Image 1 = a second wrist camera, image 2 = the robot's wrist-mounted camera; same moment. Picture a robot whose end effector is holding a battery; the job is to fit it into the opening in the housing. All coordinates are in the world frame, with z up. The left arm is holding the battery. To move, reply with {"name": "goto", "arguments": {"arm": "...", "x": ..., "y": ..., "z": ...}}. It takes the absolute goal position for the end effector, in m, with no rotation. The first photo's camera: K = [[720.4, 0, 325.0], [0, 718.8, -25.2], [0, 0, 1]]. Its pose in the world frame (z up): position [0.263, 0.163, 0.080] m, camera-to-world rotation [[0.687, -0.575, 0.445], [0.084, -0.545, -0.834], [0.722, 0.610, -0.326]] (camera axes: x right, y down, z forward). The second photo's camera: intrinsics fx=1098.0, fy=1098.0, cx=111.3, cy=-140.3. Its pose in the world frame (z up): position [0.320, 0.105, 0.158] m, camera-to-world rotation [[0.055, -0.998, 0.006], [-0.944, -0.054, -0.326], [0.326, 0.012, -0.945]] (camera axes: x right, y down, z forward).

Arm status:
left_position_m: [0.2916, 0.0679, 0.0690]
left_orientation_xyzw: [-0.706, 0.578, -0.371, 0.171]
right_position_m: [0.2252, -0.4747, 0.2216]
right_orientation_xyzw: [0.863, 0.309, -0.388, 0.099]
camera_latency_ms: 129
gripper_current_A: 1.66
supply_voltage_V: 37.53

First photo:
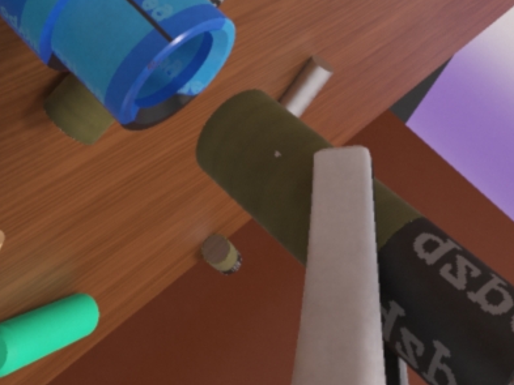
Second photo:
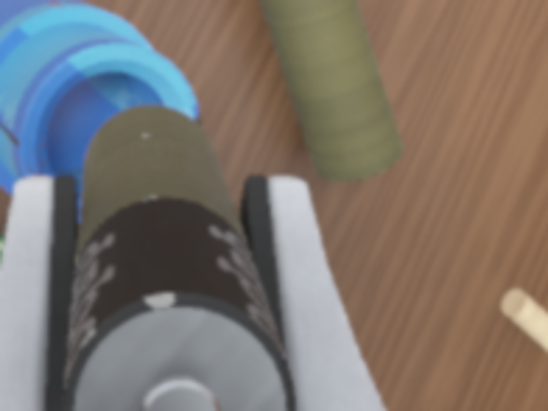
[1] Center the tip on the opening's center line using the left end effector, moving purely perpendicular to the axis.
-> {"name": "goto", "arguments": {"arm": "left", "x": 0.2918, "y": 0.0680, "z": 0.0690}}
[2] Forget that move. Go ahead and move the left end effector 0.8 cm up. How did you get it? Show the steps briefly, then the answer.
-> Now at [0.2916, 0.0679, 0.0690]
Move by [0.0000, 0.0000, 0.0080]
x: 0.2916 + 0.0000 = 0.2916
y: 0.0679 + 0.0000 = 0.0679
z: 0.0690 + 0.0080 = 0.0770
Final answer: {"name": "goto", "arguments": {"arm": "left", "x": 0.2916, "y": 0.0679, "z": 0.0770}}
